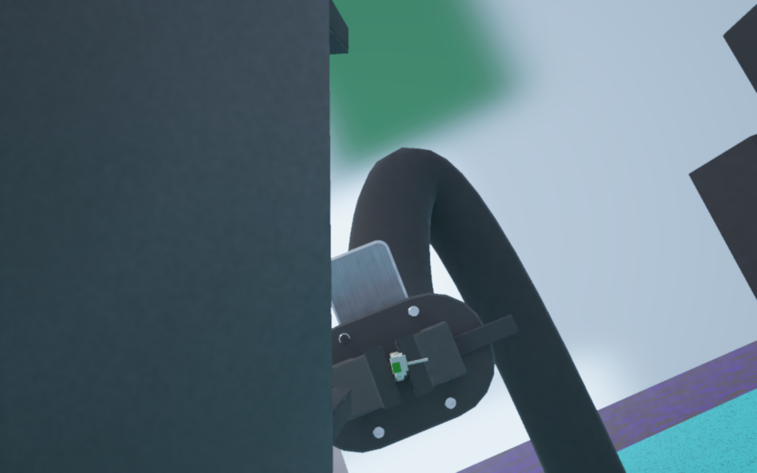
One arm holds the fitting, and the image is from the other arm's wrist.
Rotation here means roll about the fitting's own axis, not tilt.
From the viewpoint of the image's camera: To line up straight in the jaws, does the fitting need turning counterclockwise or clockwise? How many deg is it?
9° counterclockwise
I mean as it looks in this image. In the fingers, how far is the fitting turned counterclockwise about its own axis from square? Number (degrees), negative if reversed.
-9
